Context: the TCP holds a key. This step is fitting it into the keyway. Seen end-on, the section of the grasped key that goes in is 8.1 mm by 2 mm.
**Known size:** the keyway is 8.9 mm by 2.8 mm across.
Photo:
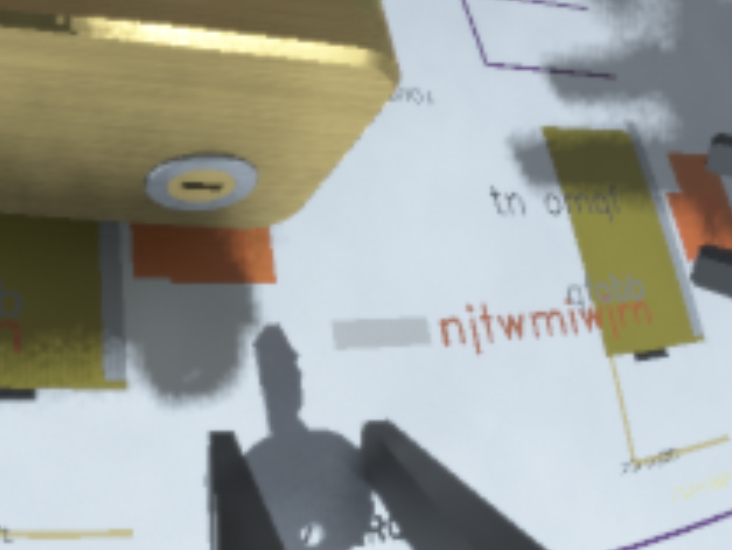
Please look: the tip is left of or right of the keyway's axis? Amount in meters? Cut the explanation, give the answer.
0.0114 m right

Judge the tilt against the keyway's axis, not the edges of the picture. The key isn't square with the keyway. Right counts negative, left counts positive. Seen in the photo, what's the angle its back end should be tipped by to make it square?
6°

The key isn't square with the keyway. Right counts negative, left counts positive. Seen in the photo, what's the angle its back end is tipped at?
-6°

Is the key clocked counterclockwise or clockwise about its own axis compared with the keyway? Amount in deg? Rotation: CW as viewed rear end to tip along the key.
Can't tell exactly from this view: somewhere between 13° clockwise and 26° counterclockwise. I'd look again from closer, or from another side.

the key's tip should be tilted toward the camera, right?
yes

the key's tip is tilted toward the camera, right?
no
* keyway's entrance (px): [201, 186]
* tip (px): [271, 325]
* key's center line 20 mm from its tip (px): [290, 424]
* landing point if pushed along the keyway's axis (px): [256, 184]
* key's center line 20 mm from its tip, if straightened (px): [279, 427]
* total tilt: 6°
